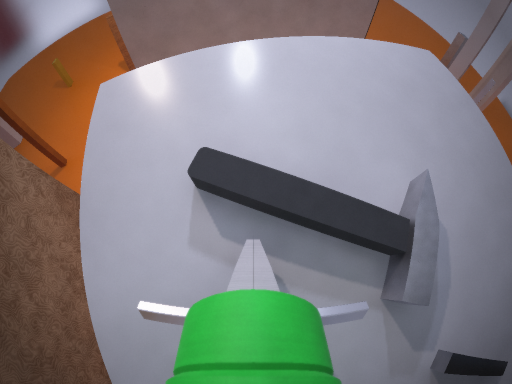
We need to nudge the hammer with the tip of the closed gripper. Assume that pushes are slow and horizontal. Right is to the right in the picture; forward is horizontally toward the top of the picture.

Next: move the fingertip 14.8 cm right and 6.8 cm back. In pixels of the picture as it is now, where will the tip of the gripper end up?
[423, 309]

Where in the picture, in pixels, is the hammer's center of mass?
[406, 243]

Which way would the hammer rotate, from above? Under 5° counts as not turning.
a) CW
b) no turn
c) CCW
c
